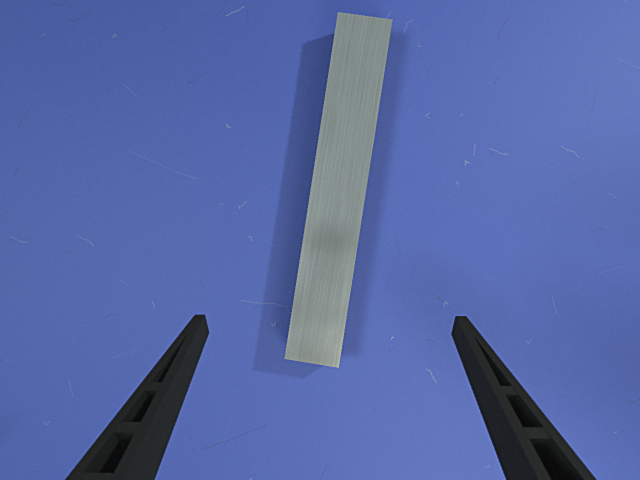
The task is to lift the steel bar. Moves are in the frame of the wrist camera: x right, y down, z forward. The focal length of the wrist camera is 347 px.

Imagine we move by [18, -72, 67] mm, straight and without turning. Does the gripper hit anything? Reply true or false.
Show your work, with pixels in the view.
Path of the gripper's tip: [329, 324] to [361, 153]
Height above the table: 121 mm to 53 mm
Nothing is in the way.
Answer: false

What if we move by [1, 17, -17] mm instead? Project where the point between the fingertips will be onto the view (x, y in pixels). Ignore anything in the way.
[332, 400]

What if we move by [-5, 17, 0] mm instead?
[313, 378]
